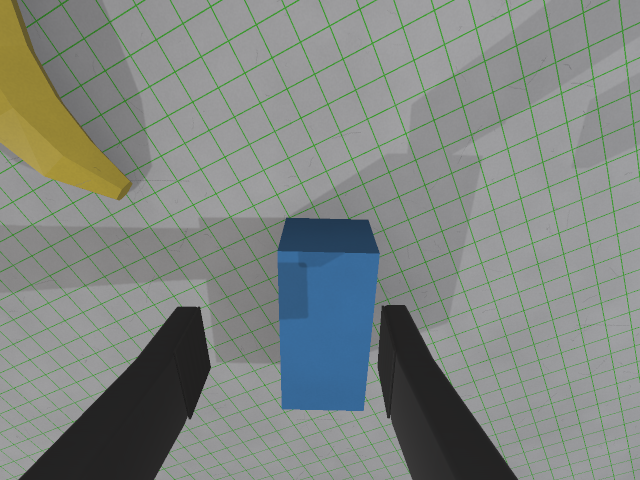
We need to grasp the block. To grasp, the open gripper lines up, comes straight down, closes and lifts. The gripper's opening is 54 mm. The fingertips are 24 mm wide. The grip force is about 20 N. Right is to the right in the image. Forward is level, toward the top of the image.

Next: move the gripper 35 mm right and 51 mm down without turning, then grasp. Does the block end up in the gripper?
No.

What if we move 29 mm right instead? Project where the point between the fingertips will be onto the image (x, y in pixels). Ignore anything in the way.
(384, 338)

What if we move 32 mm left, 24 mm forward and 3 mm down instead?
(180, 265)

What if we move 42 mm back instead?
(296, 430)

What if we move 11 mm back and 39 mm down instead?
(300, 298)

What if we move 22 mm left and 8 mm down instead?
(226, 322)

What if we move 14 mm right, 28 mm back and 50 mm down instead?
(331, 315)

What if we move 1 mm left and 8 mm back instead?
(290, 357)
